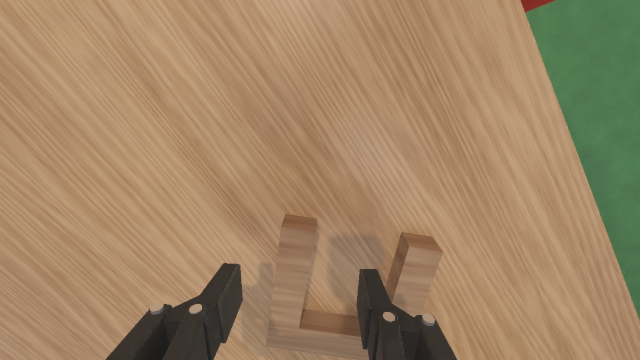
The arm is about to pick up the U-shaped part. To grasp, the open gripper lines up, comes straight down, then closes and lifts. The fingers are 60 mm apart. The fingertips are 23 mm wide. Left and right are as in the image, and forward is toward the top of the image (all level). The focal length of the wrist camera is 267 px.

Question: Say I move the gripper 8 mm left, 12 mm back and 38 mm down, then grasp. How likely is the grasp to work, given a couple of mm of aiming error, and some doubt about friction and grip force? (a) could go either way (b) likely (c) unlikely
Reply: a
